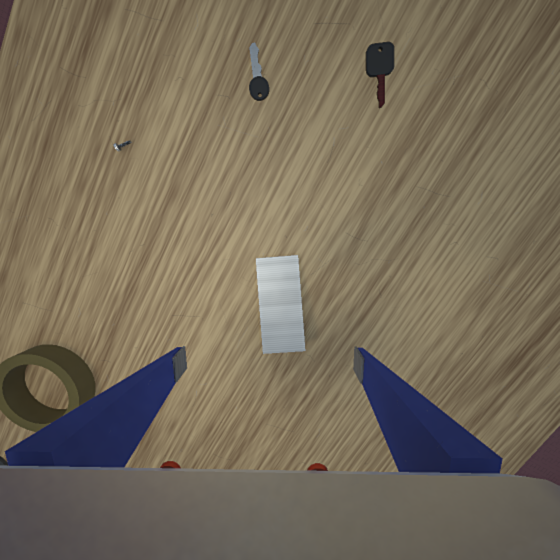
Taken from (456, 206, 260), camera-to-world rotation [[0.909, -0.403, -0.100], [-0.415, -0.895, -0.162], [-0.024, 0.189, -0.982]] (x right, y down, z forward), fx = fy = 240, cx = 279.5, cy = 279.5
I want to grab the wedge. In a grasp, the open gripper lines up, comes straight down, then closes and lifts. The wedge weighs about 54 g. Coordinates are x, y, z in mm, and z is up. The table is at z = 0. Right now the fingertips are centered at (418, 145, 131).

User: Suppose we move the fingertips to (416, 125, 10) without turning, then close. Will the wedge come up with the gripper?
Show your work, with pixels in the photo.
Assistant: Open fingertips: (238, 317) and (328, 317)
Their height above the table: 10 mm
Way in: clear.
The fingers overlap it by 8 mm from their tips.
Width at the pads: 46 mm
Once gripped, the pads press on it head-on.
Weight: about 54 g
Center of mass: (281, 314), 3 mm horizontally from the middle of where it's gripped
The pads can hold that.
Answer: Yes.
